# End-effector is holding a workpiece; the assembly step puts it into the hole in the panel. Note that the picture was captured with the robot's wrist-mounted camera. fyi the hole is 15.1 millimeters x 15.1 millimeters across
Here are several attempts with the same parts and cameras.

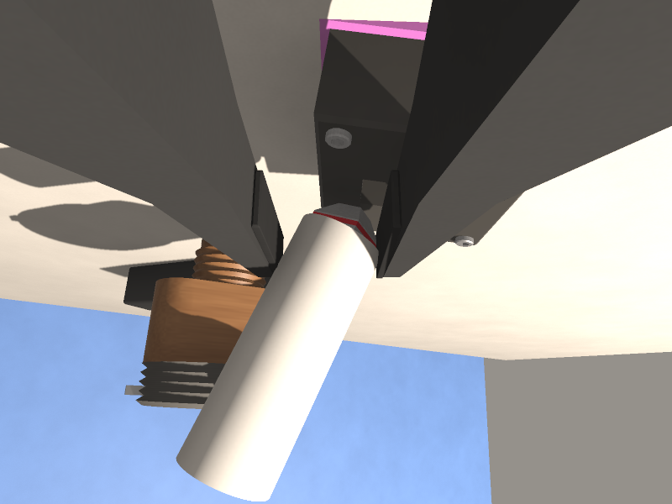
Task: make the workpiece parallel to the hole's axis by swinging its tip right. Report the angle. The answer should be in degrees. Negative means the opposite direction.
-17

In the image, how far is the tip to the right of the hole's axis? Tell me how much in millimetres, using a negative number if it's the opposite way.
-9

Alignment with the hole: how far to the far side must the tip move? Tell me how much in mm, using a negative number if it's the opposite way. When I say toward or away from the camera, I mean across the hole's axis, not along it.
-4

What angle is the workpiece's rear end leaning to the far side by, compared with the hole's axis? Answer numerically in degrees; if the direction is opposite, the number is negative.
0

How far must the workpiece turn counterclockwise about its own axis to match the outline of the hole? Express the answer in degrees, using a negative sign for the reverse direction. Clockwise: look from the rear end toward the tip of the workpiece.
-28

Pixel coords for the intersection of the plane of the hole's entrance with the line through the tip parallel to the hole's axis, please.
[357, 198]

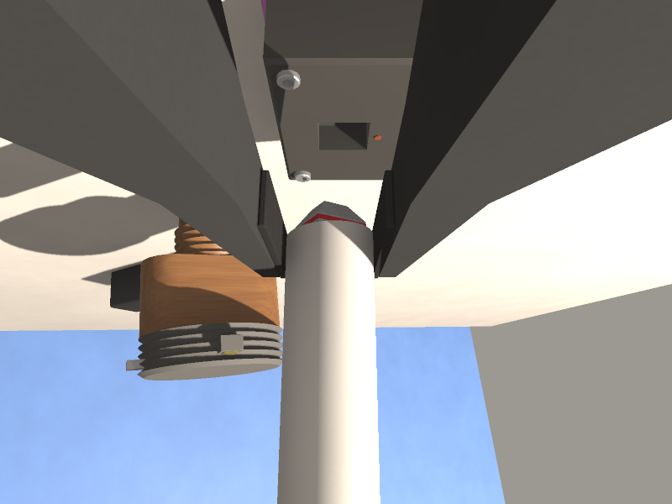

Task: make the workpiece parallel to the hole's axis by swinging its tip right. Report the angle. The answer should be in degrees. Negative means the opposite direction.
0

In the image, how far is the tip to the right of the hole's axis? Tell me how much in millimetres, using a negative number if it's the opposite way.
-4

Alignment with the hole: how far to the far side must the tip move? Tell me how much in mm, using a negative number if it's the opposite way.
2

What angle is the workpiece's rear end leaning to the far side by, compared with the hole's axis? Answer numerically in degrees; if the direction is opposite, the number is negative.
0

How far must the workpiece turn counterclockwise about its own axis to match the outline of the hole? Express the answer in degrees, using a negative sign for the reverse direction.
31

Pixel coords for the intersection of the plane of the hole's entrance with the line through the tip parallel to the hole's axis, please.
[329, 133]

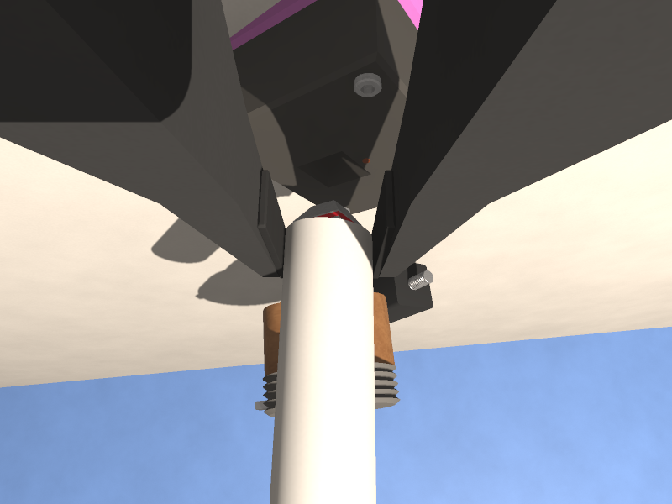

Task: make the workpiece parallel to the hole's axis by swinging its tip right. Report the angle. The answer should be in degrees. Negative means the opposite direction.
-1

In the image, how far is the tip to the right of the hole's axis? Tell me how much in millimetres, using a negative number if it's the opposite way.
-1

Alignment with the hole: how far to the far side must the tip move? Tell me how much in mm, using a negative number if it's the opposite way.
-3

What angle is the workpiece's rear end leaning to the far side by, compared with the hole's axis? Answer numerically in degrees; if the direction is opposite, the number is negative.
-2

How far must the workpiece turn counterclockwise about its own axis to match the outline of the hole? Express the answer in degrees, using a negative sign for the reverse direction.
3

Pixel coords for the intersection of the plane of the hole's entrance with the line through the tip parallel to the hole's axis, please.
[330, 175]

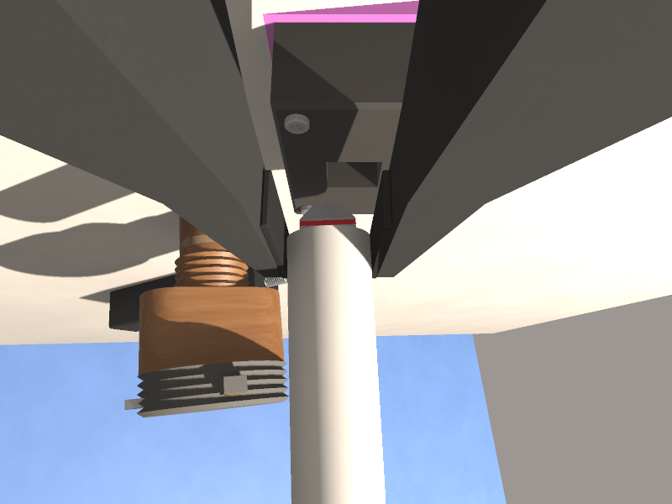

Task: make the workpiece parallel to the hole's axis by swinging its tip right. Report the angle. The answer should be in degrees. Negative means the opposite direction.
2

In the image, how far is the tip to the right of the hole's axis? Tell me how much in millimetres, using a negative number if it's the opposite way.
-7

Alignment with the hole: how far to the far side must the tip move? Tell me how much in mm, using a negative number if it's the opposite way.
0

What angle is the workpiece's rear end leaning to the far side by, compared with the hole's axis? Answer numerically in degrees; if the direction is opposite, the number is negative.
5

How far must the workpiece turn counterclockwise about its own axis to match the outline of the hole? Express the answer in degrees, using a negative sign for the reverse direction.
0

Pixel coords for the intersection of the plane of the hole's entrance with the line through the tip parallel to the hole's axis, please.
[327, 175]
